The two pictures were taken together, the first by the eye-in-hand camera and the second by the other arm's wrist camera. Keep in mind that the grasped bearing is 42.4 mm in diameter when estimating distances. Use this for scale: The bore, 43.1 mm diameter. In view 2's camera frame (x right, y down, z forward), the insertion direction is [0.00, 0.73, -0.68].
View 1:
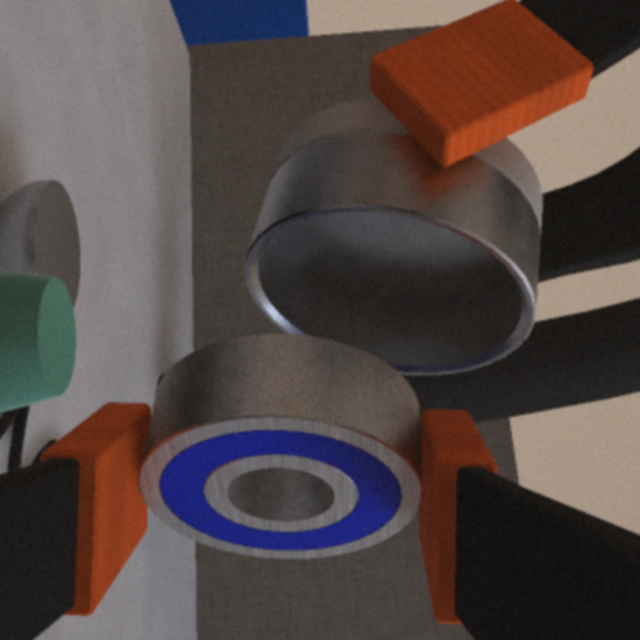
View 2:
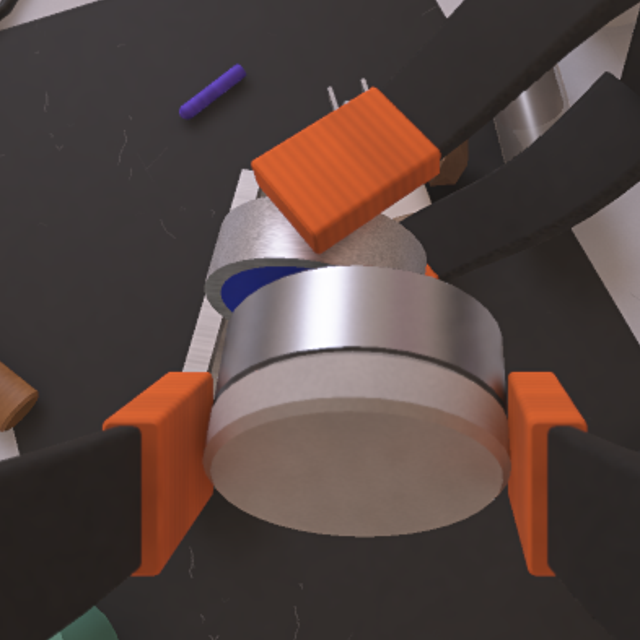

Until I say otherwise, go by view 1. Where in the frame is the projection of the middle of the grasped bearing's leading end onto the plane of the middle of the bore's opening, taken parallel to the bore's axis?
(310, 326)
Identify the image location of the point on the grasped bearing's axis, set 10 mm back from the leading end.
(282, 473)
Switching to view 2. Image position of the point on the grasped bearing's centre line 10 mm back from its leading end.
(321, 264)
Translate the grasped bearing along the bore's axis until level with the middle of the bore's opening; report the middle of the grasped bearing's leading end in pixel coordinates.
(304, 385)
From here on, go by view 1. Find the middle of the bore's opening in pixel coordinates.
(386, 301)
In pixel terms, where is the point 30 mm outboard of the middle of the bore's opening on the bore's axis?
(351, 481)
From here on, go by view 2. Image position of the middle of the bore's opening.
(365, 347)
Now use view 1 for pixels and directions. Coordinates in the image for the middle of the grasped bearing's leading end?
(287, 415)
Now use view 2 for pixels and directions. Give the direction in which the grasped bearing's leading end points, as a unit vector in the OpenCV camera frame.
[-0.12, 0.83, -0.55]
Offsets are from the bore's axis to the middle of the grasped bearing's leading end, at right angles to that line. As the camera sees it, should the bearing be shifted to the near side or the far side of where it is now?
the near side
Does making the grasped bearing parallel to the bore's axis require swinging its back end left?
yes
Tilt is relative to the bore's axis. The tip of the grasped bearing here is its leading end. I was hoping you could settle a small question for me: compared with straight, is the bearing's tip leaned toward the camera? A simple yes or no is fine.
No
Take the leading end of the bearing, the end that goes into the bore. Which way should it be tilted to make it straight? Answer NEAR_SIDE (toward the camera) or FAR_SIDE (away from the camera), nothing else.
NEAR_SIDE
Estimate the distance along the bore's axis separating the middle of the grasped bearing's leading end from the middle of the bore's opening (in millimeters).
17 mm
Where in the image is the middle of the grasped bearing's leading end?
(312, 309)
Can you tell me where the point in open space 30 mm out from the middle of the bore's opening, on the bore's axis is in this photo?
(372, 215)
